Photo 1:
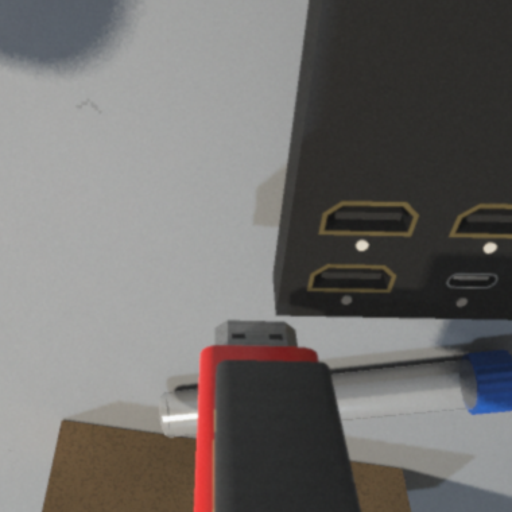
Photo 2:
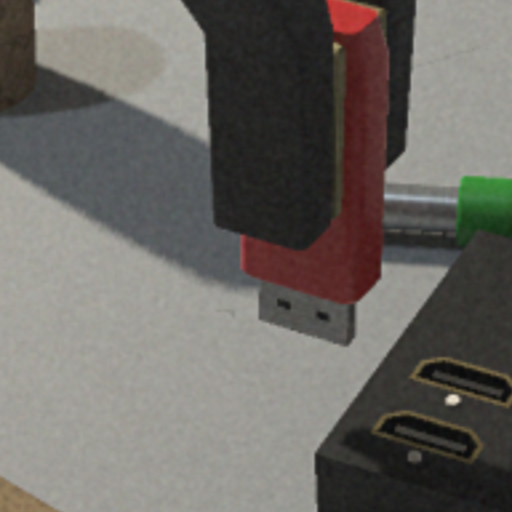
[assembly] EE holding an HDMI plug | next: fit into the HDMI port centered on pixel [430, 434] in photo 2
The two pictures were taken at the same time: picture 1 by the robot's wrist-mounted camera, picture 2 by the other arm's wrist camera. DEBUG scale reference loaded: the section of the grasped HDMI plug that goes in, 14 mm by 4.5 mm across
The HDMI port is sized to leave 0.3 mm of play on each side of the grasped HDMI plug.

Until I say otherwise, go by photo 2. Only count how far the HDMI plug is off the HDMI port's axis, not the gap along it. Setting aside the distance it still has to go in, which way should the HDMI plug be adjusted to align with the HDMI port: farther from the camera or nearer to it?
Nearer
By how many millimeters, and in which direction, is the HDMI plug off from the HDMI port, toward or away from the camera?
8.6 mm away from the camera
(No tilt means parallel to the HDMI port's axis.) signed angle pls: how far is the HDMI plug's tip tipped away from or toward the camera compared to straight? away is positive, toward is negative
-5°
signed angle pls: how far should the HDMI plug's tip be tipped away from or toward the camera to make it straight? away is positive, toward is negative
+5°
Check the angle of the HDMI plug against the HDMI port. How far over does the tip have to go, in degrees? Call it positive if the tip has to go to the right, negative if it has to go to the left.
+3°
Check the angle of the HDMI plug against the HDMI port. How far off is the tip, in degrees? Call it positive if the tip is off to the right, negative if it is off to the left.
-3°
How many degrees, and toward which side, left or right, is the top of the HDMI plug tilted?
3 degrees, right
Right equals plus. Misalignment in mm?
-16.9 mm
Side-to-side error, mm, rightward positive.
-16.9 mm
